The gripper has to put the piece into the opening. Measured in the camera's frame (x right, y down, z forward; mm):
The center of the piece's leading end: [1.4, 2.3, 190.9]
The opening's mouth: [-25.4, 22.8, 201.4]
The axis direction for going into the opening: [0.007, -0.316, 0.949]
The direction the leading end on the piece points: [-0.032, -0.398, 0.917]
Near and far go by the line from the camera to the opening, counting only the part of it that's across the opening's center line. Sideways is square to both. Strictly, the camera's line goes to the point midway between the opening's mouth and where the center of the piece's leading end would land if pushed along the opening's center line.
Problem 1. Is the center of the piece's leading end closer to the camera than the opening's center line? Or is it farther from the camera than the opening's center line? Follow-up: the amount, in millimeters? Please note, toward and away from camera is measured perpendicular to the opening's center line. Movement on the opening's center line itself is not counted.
closer, 27.1 mm
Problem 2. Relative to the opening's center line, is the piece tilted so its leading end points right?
no
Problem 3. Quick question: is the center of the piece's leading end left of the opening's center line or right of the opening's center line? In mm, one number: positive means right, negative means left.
22.3
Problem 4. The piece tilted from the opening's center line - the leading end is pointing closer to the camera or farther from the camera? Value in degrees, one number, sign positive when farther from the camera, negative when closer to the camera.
-5
